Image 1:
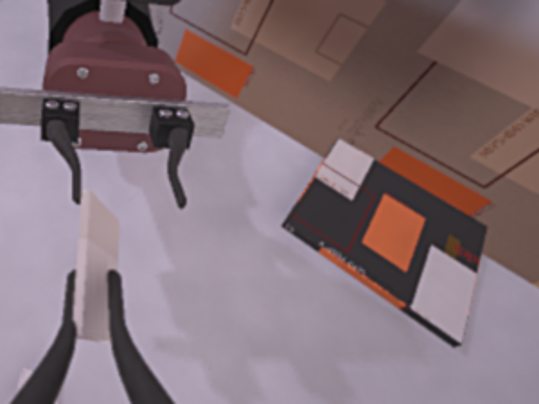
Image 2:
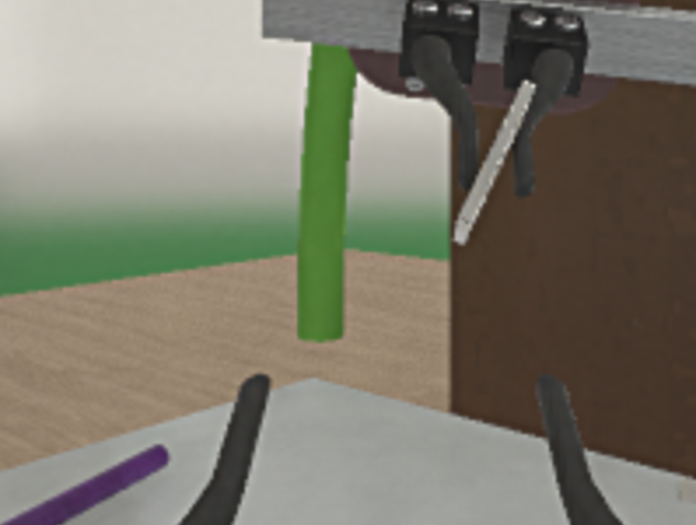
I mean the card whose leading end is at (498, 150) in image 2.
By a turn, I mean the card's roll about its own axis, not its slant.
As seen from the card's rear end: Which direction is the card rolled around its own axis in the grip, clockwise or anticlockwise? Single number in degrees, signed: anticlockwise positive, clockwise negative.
+20
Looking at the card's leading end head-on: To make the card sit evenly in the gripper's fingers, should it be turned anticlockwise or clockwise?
anticlockwise
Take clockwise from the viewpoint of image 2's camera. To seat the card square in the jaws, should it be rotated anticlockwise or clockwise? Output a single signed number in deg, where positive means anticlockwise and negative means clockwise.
+20
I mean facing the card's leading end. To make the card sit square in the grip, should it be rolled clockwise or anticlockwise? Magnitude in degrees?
anticlockwise, 20°
